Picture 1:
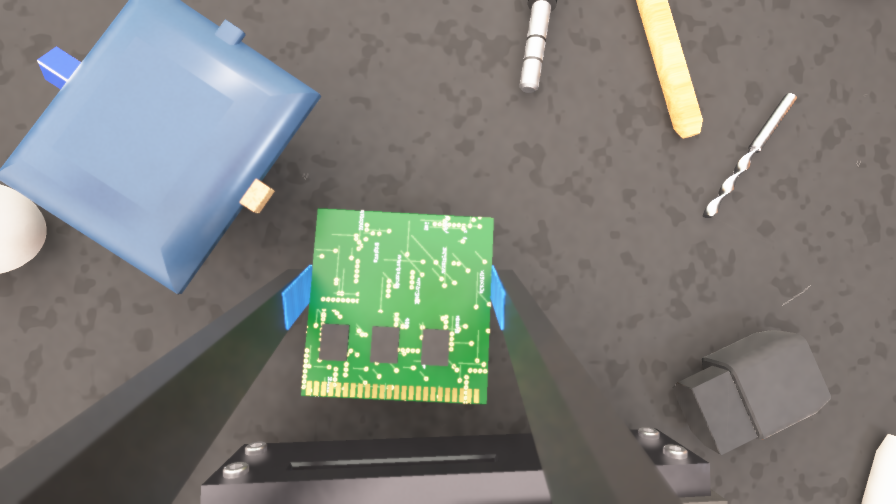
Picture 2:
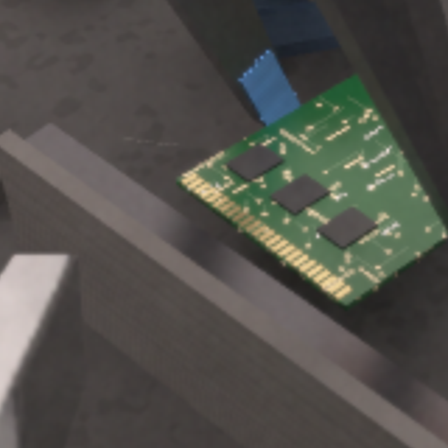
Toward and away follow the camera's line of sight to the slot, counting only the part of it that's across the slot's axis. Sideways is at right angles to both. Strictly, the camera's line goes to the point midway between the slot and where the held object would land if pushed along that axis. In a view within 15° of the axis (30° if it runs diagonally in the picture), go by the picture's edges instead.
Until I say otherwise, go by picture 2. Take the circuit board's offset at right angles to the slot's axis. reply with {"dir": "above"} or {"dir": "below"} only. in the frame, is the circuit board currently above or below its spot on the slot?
{"dir": "below"}
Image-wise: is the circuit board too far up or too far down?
Too far down
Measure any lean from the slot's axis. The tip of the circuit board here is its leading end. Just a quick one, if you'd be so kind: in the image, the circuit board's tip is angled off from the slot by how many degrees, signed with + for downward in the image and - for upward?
-5.7°
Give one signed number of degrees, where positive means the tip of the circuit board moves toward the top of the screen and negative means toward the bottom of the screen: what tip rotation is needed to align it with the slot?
-5.7
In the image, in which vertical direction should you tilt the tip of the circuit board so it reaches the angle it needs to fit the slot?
Down
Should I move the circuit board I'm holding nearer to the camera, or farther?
I should move it nearer.
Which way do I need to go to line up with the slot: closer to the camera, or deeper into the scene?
Closer to the camera.
